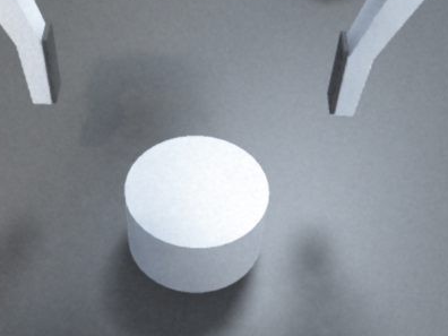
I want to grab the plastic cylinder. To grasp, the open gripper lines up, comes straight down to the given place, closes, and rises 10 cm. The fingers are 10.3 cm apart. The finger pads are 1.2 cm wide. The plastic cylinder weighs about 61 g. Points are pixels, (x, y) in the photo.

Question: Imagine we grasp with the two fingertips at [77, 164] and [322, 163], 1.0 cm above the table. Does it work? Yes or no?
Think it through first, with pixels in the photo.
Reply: Way in: clear.
The fingers overlap it by 2.0 cm from their tips.
They only catch its edge, so the first finger pushes it aside.
Answer: No
